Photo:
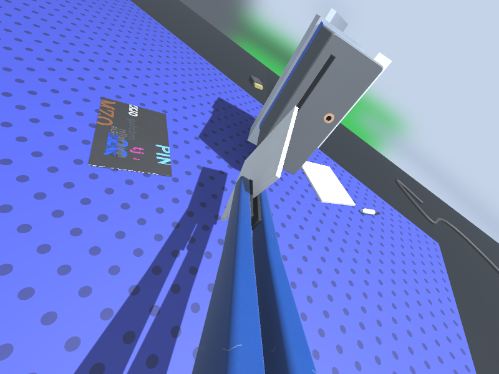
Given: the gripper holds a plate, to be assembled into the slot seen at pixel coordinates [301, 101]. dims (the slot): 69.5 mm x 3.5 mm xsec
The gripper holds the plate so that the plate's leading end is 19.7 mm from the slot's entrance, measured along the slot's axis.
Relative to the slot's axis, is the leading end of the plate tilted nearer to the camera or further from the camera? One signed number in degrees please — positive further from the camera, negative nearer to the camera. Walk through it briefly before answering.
Leading end at (267, 137)
30 mm back along its center line: (257, 166)
If it were straight, that would be at (264, 159)
The difference has a component of 7.9 px further from the camera
At about 1.27 px/mm, that's 7.9 / 1.27 = 6.2 mm
Its tail end leans asin(6.2 / 30) = 12° that way, so its leading end points nearer to the camera
Answer: -12

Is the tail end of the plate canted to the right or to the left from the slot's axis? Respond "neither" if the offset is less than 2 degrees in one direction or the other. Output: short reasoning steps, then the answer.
Leading end at (267, 137)
30 mm back along its center line: (257, 166)
If it were straight, that would be at (264, 159)
The difference has a component of 7.7 px to the left
At about 1.5 px/mm, that's 7.7 / 1.5 = 5.1 mm
Its tail end leans asin(5.1 / 30) = 10° that way, so its leading end points to the right
Answer: left

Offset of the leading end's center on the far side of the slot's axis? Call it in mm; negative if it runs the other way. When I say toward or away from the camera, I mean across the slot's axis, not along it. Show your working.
Leading end at (267, 137), slot at (301, 101)
Gap along the axis ≈ 19.7 mm
Pushed straight in, it lands at (269, 126)
Its miss has a component of 23.9 px further from the camera
Scale that way ≈ 1.24 px/mm
Offset = 23.9 / 1.24 = 19.3 mm
Answer: 19.3

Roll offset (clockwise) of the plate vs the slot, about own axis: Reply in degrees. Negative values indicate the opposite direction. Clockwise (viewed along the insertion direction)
5
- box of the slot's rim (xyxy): [275, 54, 335, 139]
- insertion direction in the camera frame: [0.12, -0.62, 0.77]
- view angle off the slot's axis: 19 degrees
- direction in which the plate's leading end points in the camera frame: [0.27, -0.76, 0.59]
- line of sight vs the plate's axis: 41 degrees
